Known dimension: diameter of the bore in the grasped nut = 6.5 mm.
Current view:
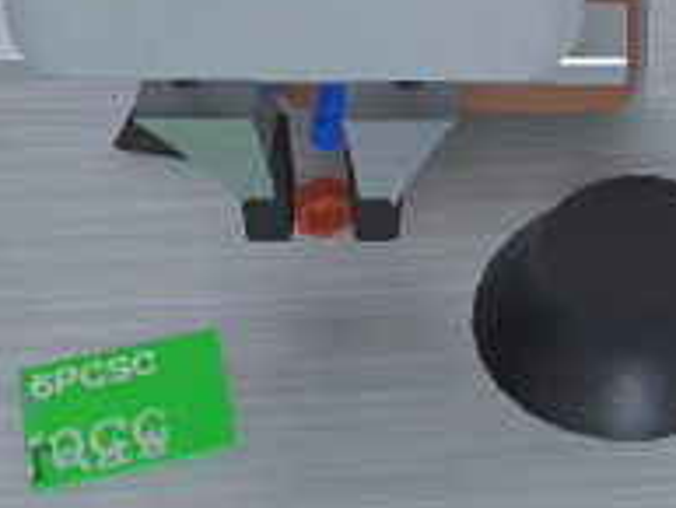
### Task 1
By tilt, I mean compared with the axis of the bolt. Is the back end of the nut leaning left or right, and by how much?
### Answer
Right, 14°
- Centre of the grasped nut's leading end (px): [321, 195]
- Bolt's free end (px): [326, 140]
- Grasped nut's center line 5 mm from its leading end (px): [325, 217]
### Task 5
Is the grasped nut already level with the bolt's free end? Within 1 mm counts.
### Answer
No
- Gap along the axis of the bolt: 10.8 mm
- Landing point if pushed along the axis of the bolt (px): [328, 150]
